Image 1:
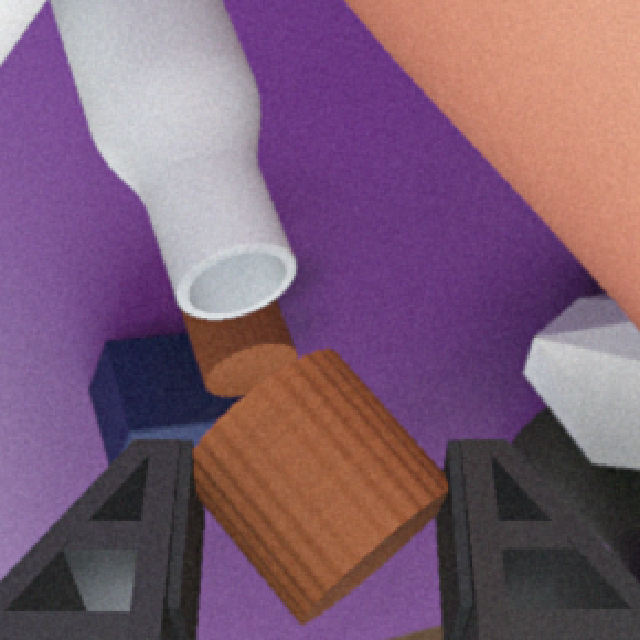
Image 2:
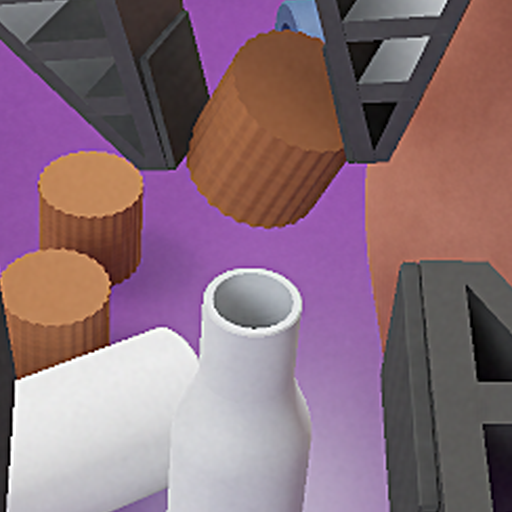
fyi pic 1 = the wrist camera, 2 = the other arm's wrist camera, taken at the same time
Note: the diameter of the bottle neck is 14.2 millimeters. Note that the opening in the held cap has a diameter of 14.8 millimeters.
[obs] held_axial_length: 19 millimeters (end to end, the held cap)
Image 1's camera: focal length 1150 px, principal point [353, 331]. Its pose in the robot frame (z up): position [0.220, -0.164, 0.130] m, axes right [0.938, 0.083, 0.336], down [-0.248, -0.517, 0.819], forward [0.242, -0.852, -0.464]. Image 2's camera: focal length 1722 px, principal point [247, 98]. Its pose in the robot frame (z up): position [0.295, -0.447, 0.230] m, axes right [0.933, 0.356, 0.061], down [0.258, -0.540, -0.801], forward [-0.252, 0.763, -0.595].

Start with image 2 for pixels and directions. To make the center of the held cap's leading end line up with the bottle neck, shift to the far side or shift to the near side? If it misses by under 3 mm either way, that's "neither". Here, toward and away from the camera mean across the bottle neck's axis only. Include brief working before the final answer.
Image 2: leading end at [252, 167], bottle neck at [252, 300]
Image 1: leading end at [261, 416], bottle neck at [237, 284]
Let g be the gap along the axis, d the offset away from image 2's camera, and s the offset to the right in image 2
s ≈ -1.6 mm
In image 2 it looks 18.3 mm out along the axis: 0.73 g + 0.68 d = 18.3
In image 1 it looks 13.4 mm out along the axis: 0.85 g - 0.52 d - 0.06 s = 13.4
Solving: g = 19.4 mm, d = 6.1 mm
Final answer: Near side
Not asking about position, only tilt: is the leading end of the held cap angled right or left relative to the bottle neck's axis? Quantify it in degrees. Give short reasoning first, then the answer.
Leading end at [252, 167]
10 mm back along its center line: [279, 126]
If it were straight, that would be at [257, 110]
The difference has a component of 23.4 px right
At about 7.37 px/mm, that's 23.4 / 7.37 = 3.2 mm
Its back end leans asin(3.2 / 10) = 19° that way, so its leading end points left
Final answer: 19 deg left
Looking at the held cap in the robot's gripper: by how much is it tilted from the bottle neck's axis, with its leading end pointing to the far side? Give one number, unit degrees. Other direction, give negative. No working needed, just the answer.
13
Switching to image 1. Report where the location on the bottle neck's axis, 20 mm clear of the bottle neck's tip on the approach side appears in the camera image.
[292, 435]
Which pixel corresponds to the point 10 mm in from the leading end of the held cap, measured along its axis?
[324, 490]
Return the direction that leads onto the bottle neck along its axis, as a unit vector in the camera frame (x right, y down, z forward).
[-0.34, -0.82, 0.46]
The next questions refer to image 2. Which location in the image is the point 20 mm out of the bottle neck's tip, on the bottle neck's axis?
[262, 193]
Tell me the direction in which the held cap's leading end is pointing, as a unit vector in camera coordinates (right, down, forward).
[-0.36, 0.59, 0.72]
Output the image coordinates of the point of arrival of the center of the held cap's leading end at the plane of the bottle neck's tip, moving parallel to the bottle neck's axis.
[244, 270]
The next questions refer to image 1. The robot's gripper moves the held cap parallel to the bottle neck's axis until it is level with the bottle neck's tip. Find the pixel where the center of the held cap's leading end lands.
[208, 264]
